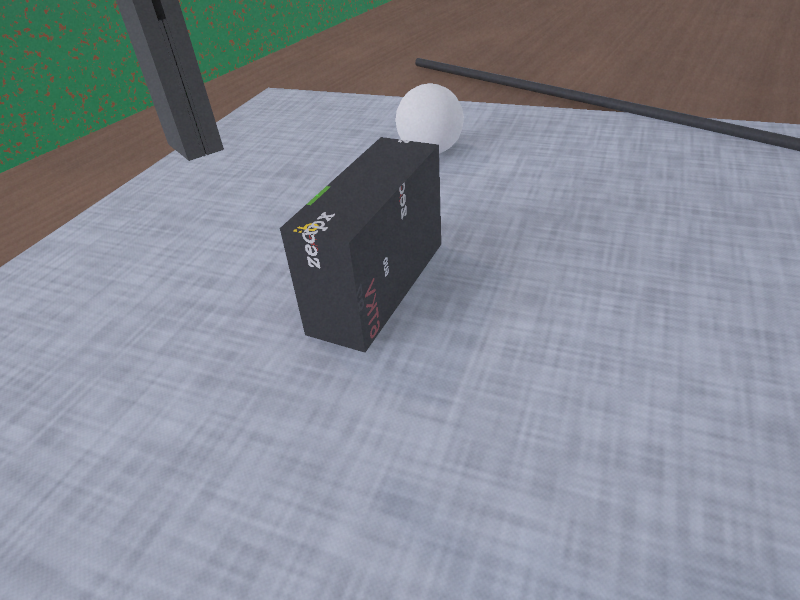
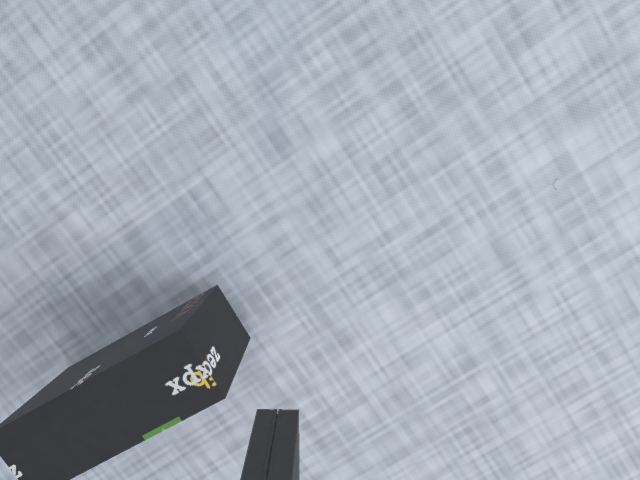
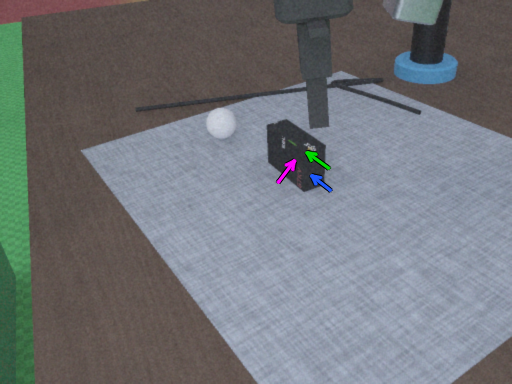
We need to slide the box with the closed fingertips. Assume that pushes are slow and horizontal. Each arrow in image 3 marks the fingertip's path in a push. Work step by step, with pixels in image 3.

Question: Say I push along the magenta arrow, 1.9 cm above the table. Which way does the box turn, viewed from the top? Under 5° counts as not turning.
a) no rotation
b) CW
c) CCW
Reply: Center of mass: [294, 154]
Path: [278, 182] to [294, 161]
Looking along the push, its line passes 0.2 cm right of the center of mass.
The fingertip meets that side 36° from head-on, so it slides along it, and the force ends up right of the center of mass.
That turns it counterclockwise.
Answer: c
